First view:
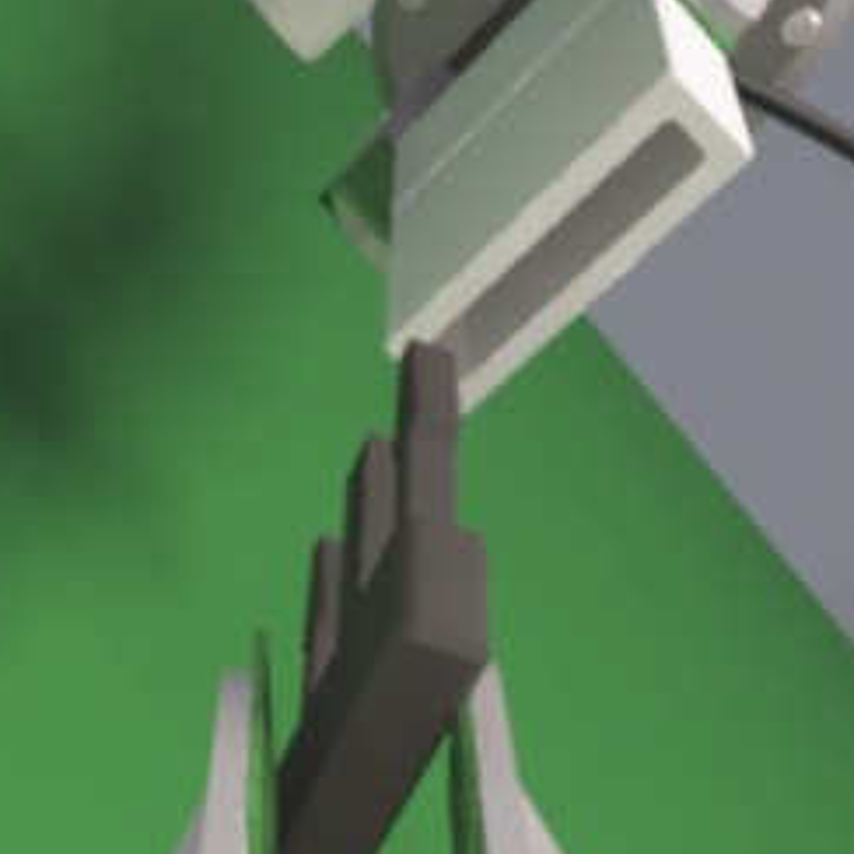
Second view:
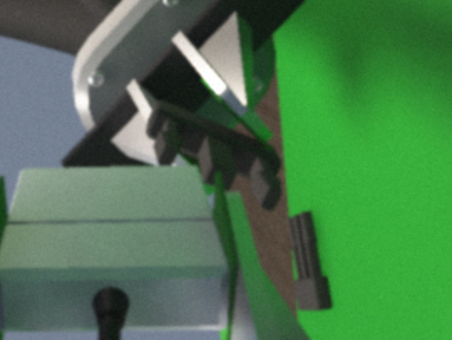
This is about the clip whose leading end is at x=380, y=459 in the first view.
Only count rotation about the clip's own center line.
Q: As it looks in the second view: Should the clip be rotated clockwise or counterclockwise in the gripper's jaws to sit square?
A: clockwise
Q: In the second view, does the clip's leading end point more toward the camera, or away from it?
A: toward
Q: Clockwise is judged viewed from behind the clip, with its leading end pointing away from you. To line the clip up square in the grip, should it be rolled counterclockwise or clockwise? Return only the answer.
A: counterclockwise
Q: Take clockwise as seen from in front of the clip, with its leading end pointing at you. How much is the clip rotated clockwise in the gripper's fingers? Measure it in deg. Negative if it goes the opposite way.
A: -22
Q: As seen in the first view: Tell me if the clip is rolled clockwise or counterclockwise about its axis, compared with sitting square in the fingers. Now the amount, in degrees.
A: clockwise, 22 deg
